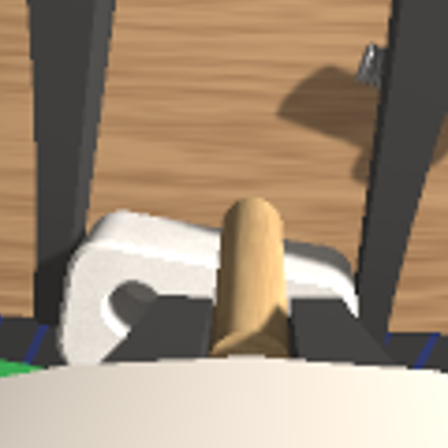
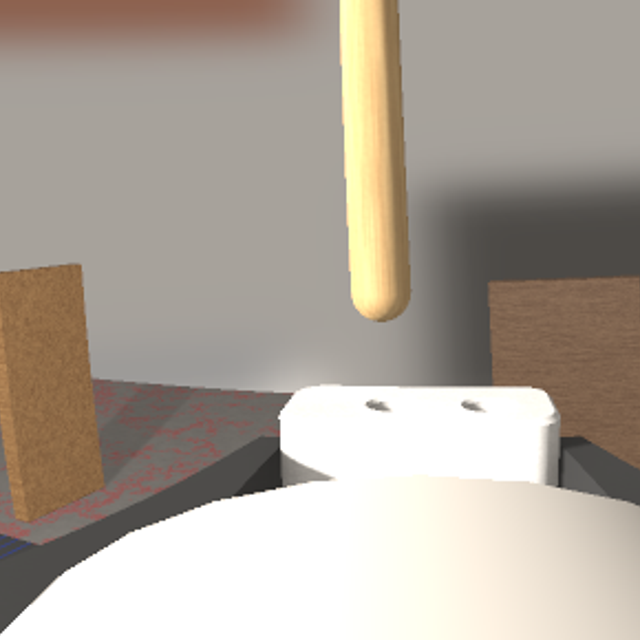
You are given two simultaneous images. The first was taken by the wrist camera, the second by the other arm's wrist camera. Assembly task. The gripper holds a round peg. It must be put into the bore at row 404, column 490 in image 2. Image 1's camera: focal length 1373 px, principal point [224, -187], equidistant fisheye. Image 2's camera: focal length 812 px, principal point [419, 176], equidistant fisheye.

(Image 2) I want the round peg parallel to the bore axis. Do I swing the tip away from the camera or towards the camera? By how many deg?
0°
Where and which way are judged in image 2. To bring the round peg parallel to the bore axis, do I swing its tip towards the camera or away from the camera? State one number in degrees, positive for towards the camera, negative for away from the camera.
0
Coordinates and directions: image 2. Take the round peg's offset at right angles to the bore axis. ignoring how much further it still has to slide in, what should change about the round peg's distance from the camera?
make it farther
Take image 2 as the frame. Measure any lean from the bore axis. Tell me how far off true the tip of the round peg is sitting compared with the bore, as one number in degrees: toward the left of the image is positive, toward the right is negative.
-2°
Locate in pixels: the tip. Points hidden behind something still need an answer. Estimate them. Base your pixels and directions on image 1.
[251, 219]
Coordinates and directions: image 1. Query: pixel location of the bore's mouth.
[133, 309]
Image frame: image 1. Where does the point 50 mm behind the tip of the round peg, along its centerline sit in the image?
[250, 310]
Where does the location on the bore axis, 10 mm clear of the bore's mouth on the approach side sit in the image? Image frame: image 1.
[125, 326]
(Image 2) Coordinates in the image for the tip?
[382, 320]
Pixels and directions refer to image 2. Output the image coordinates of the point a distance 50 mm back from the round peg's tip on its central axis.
[369, 16]
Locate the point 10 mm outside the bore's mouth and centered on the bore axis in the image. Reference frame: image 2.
[490, 355]
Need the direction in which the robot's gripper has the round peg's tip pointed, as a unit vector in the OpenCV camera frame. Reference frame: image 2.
[0.04, 1.00, -0.01]
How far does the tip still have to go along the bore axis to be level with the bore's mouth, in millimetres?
21.4 mm
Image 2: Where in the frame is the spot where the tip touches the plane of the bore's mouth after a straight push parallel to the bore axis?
[383, 445]
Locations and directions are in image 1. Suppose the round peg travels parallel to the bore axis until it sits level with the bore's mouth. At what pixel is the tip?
[257, 191]
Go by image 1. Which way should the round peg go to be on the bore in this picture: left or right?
left
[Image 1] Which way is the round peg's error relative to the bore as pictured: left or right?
Right
